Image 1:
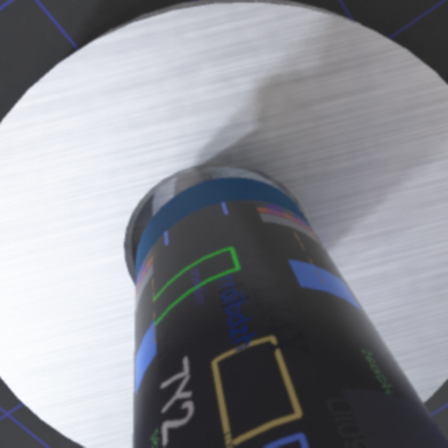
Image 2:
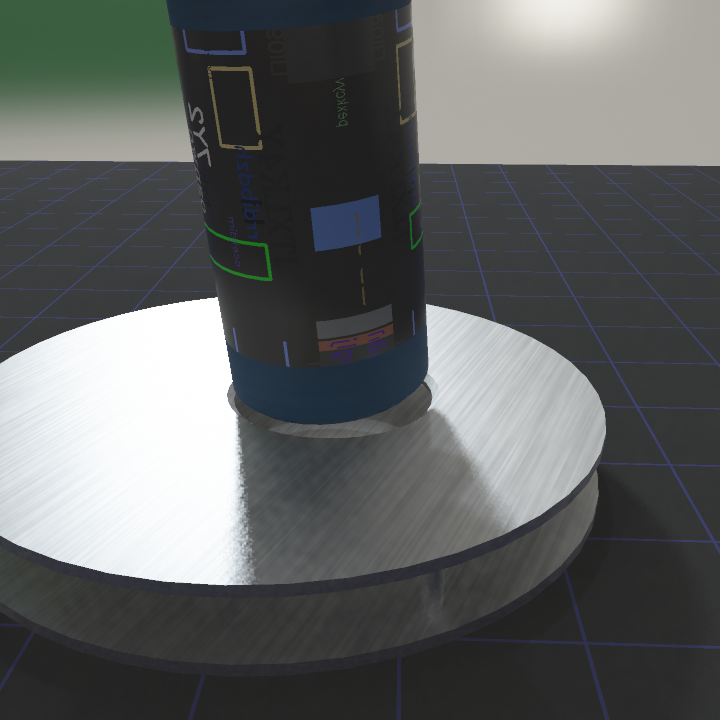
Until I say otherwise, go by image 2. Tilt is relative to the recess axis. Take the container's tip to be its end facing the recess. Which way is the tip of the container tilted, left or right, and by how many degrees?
Right, 5 degrees
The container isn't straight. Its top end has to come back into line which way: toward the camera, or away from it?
away
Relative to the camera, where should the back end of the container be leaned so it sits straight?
Away from the camera
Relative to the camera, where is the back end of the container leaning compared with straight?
Toward the camera
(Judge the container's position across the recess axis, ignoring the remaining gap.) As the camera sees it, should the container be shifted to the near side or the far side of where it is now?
the far side
